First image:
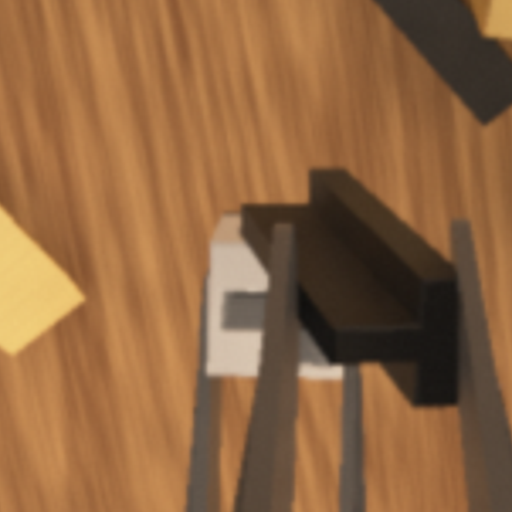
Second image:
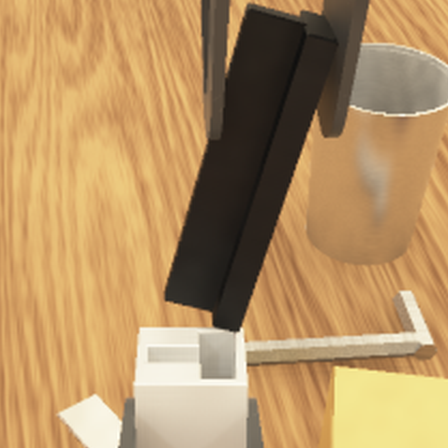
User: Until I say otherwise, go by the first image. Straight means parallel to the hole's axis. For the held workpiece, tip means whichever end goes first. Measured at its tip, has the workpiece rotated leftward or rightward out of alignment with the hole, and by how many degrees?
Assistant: Leftward, 15°
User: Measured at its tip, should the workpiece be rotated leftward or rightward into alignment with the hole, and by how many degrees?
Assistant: Rightward, 15°
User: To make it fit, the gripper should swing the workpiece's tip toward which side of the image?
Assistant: Right
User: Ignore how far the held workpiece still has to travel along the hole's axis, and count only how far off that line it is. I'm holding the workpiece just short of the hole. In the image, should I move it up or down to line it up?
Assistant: down
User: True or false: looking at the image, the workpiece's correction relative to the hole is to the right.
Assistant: False
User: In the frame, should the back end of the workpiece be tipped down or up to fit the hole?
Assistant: up
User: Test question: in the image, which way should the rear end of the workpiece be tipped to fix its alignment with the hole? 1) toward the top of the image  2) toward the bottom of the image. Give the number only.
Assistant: 1
